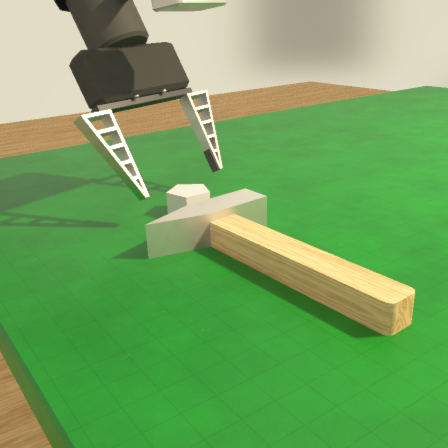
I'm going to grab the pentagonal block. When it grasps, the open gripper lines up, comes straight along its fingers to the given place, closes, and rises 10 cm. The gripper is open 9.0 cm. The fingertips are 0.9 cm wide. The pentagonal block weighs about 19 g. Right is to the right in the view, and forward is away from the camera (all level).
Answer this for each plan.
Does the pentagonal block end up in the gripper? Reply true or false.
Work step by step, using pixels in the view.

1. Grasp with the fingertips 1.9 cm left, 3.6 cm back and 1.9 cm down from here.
Open fingertips: [120, 235] and [195, 203]
Their height above the table: 0.7 cm
Way in: a finger hits the pentagonal block at [184, 184].
Answer: false
